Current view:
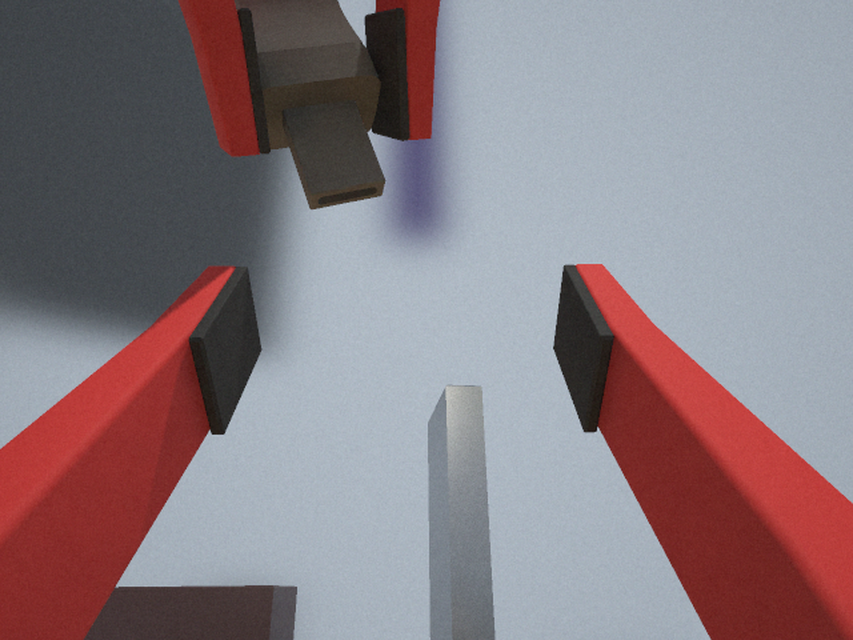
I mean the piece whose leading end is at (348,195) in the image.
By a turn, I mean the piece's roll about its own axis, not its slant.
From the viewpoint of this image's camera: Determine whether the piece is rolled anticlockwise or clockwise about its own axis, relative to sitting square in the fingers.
Anticlockwise
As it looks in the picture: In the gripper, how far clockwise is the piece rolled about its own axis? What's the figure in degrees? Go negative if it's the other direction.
-5.5
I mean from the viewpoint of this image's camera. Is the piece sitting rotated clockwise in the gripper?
No
